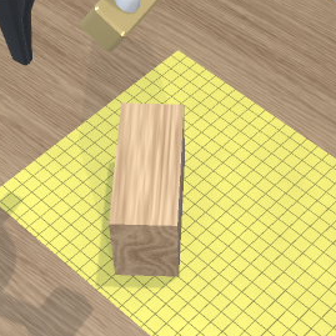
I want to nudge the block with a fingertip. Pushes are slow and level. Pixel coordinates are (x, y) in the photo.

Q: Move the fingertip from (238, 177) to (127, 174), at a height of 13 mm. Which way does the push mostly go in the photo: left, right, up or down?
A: left

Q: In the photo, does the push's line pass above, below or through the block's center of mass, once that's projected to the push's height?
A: Above it

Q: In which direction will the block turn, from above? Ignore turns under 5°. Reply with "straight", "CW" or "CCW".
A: CCW
